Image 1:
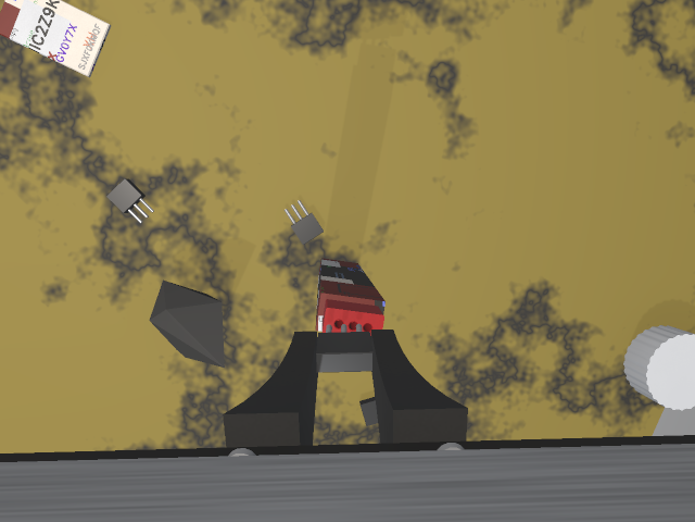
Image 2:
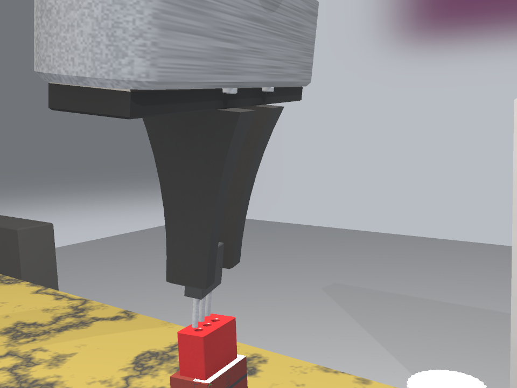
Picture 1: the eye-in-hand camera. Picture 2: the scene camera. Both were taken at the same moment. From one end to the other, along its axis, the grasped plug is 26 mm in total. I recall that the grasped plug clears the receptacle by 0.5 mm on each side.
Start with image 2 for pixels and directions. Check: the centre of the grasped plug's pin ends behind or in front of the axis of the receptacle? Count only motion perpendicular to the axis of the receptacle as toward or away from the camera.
In front
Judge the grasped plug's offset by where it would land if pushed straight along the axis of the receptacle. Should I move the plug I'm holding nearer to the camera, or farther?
I should move it farther.
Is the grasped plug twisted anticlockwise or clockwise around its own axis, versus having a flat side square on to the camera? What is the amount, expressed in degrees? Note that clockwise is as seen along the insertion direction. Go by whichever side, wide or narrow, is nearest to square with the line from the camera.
Clockwise, 22°
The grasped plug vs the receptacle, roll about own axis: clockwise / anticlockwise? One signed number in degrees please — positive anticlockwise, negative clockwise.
+10
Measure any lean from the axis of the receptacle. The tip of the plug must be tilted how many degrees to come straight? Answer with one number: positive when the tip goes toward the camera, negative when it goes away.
+6°
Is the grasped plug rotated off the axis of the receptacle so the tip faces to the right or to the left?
Left
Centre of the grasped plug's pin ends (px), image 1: (344, 326)
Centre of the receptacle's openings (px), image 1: (353, 326)
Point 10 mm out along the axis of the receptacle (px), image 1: (355, 334)
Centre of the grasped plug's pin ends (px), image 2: (201, 320)
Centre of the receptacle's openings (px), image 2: (207, 324)
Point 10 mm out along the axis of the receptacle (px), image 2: (205, 295)
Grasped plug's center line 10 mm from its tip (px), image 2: (203, 292)
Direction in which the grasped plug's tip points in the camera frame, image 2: [-0.08, 0.97, 0.21]
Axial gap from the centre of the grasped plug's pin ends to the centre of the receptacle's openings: 2 mm
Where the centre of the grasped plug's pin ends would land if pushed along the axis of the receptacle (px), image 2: (201, 327)
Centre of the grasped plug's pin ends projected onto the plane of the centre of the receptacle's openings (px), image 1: (343, 324)
